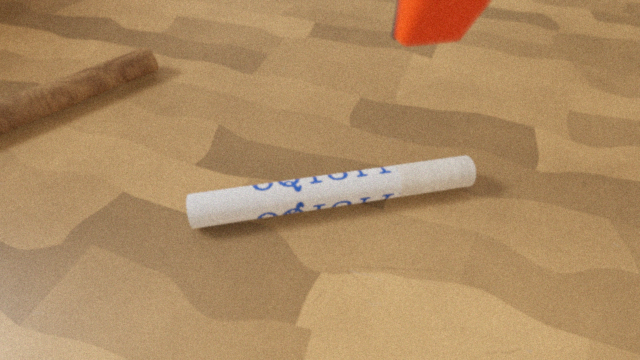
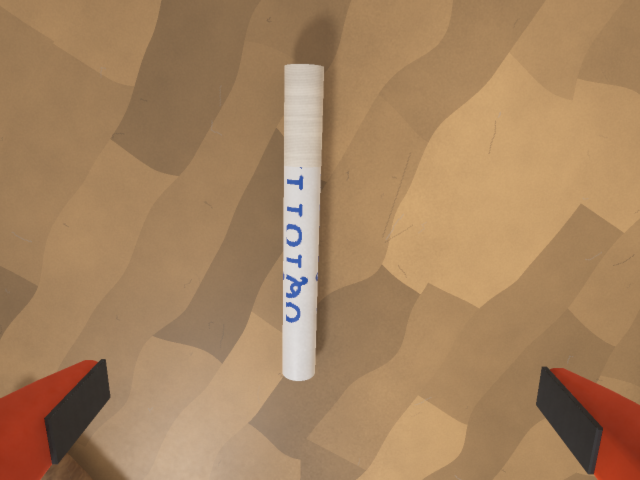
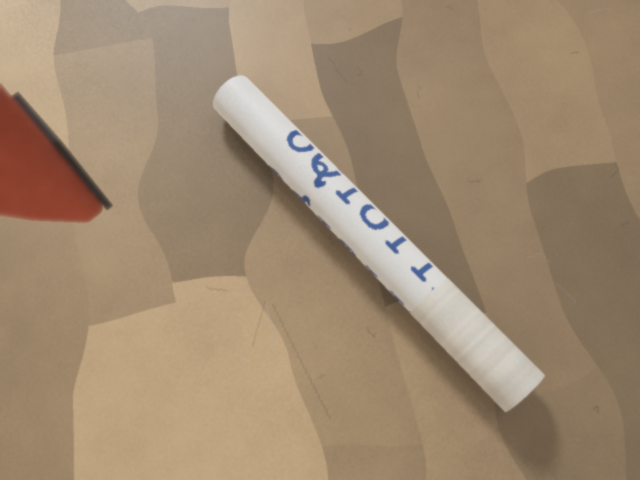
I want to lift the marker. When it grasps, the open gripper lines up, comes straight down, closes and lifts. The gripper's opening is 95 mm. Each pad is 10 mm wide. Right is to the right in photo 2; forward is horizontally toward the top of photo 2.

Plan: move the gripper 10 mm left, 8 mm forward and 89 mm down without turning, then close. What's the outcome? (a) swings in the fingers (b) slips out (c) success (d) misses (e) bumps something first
d
